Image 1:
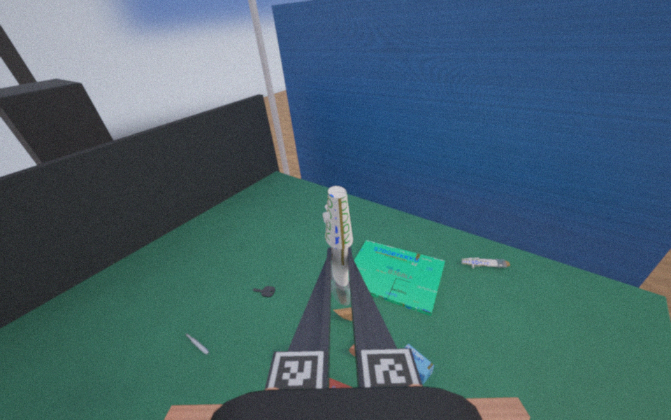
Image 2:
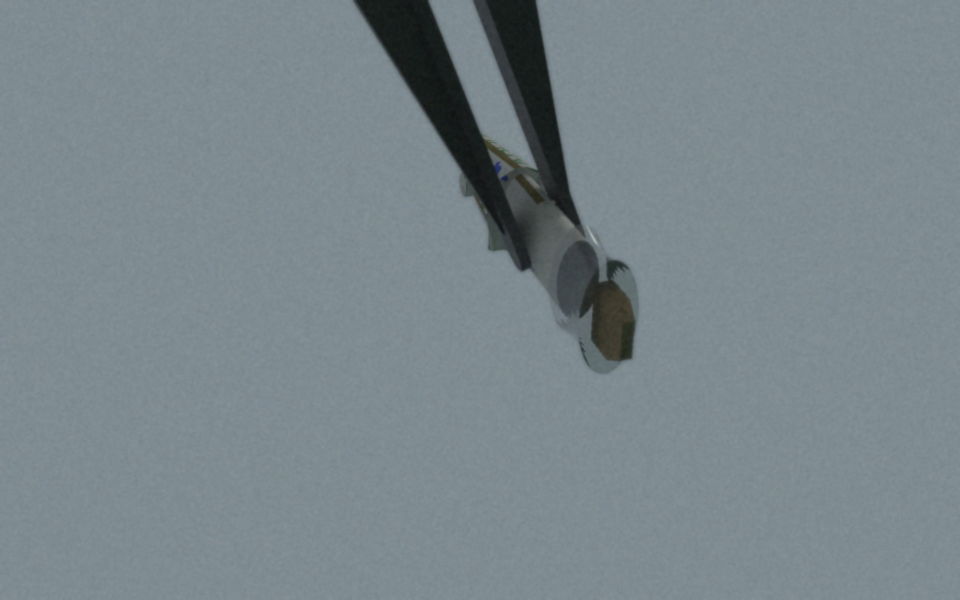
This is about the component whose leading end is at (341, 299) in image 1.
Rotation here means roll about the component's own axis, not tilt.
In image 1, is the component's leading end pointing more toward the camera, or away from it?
Away

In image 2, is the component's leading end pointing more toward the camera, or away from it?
Toward

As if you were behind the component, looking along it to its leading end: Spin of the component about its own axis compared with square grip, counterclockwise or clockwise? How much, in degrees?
Counterclockwise, 19°

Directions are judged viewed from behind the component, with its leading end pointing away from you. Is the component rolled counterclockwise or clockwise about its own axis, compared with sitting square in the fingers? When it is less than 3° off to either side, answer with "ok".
Counterclockwise

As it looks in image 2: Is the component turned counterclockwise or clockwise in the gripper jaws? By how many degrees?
Clockwise, 19°
